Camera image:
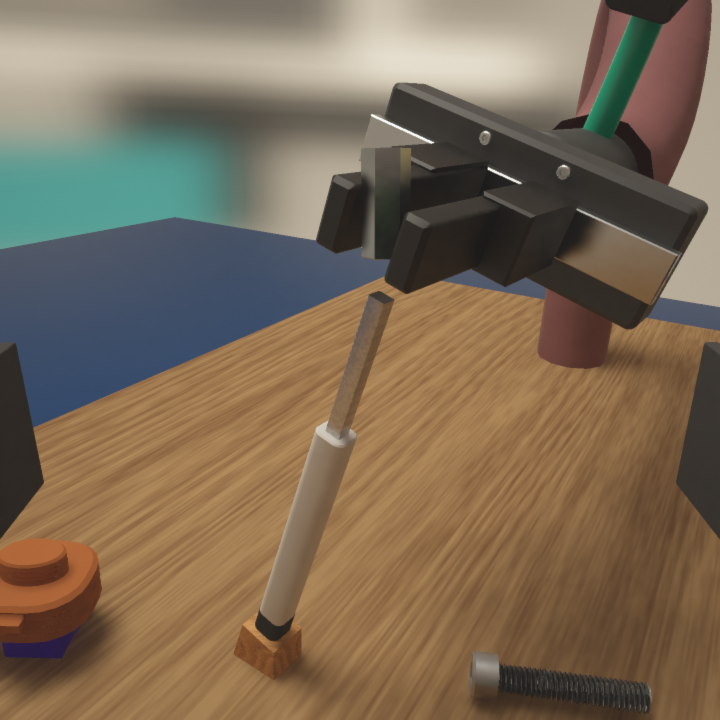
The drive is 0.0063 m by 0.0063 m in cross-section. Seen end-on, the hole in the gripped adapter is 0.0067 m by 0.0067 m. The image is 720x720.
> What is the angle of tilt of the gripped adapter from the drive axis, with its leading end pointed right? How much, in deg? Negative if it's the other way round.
18
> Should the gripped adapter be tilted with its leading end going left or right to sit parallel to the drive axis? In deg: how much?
left, 18 deg
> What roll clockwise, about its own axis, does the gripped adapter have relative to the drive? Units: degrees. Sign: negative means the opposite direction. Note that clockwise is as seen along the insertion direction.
-6
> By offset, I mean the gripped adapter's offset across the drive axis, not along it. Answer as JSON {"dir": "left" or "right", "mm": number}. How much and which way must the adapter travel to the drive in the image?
{"dir": "right", "mm": 3}
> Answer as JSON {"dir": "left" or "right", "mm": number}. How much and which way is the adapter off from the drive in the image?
{"dir": "left", "mm": 3}
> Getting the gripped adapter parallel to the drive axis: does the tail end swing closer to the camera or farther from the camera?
closer
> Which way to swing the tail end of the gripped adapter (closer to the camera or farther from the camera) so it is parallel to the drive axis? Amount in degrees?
closer, 14 deg
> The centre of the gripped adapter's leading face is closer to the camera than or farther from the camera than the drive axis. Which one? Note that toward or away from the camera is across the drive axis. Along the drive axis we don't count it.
closer
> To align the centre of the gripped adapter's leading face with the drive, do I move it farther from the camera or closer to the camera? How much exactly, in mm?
farther, 5 mm
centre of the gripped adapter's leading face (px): (385, 257)
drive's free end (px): (381, 297)
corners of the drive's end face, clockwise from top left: (368, 294), (379, 290), (395, 299), (384, 304)
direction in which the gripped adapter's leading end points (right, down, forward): [0.00, 0.96, 0.27]
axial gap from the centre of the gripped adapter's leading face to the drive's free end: 15 mm
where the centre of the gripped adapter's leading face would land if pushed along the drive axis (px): (371, 301)
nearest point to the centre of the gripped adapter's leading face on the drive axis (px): (396, 253)
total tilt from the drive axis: 22 deg
